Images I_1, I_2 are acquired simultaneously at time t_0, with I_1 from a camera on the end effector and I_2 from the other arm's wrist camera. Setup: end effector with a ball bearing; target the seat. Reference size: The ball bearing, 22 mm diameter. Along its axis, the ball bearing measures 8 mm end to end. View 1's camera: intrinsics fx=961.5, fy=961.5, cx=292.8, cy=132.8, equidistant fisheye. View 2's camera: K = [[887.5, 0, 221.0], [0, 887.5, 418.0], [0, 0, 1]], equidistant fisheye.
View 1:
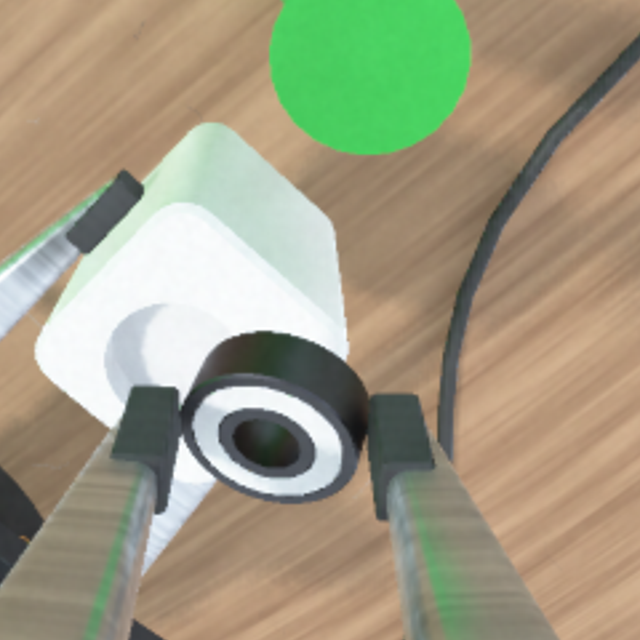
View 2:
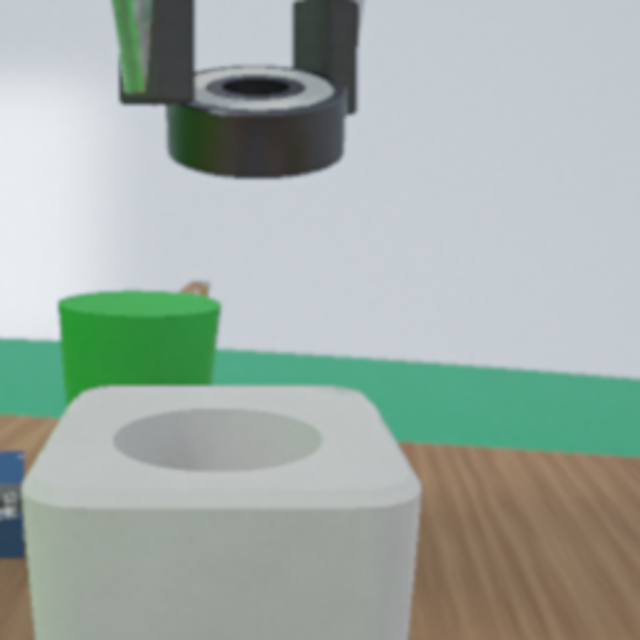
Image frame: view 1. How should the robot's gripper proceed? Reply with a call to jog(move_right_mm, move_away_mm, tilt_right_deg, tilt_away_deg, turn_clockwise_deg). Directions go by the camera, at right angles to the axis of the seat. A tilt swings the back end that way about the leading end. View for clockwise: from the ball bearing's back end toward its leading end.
jog(-15.8, 14.3, 12, -17, 0)
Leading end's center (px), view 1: (283, 399)
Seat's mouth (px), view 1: (173, 367)
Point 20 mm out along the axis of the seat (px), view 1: (158, 432)
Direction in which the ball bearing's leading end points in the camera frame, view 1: [0.25, -0.46, 0.85]
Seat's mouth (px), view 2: (217, 436)
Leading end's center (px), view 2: (255, 147)
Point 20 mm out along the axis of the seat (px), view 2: (217, 249)
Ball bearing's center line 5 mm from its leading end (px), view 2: (255, 109)
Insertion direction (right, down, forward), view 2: [0.00, 0.96, 0.28]
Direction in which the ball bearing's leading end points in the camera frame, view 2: [0.01, 0.80, 0.60]
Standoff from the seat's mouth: 30.8 mm
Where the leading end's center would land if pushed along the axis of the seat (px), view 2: (254, 388)
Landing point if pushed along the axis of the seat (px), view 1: (285, 300)
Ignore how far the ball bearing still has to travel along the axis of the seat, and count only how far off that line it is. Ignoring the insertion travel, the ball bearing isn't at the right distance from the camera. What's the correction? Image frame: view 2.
Bring it closer to the camera.
